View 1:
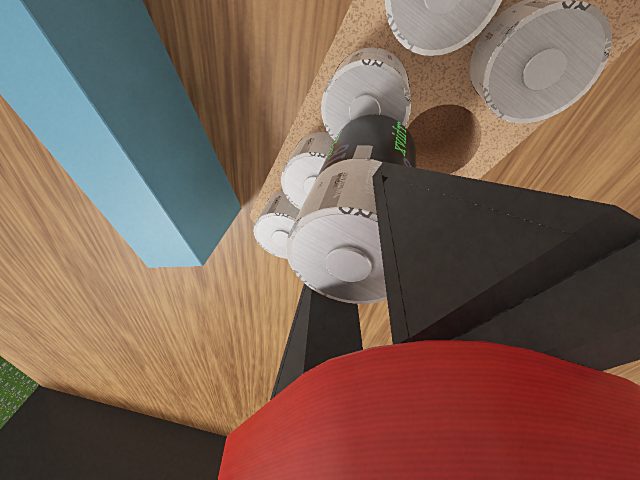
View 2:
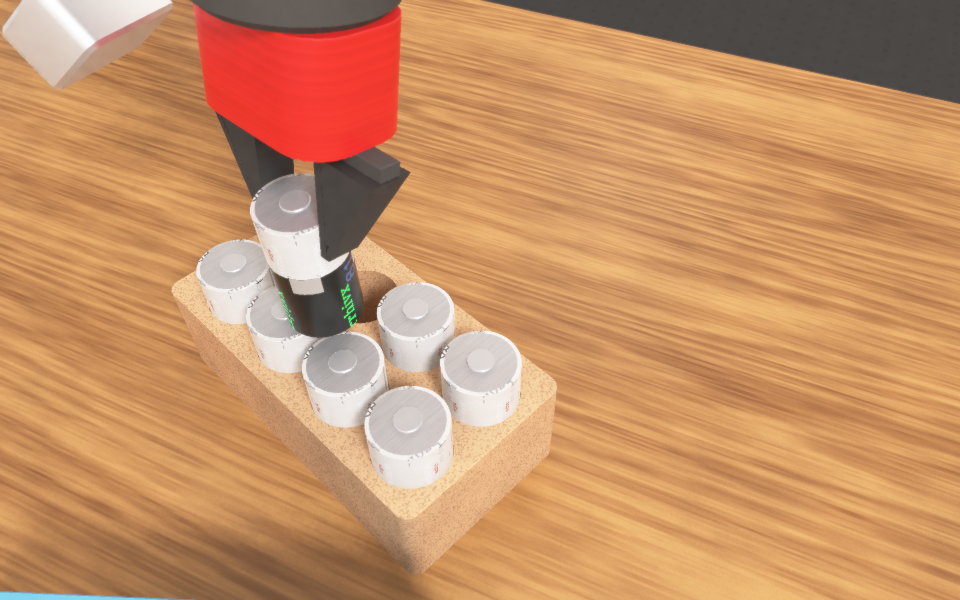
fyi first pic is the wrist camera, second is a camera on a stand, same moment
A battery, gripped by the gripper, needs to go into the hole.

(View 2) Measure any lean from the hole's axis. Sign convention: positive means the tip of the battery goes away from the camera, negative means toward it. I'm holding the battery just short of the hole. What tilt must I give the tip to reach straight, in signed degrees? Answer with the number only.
-2
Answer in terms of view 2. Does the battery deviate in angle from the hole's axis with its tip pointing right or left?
Right
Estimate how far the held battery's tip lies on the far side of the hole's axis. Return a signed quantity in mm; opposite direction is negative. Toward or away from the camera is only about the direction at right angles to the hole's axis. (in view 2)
-24
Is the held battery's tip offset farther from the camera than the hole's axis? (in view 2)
No
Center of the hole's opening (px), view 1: (440, 143)
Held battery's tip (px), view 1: (372, 156)
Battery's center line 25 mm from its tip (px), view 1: (365, 188)
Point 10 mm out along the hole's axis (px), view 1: (442, 152)
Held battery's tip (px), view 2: (325, 307)
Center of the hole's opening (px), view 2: (362, 296)
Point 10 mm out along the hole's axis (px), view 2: (360, 281)
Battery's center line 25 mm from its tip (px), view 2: (314, 268)
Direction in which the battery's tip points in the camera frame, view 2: [0.03, 0.63, 0.78]
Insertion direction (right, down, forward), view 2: [0.01, 0.66, 0.75]
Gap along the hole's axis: 24 mm
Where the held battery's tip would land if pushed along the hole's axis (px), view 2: (333, 342)
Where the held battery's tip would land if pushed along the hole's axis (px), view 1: (375, 133)
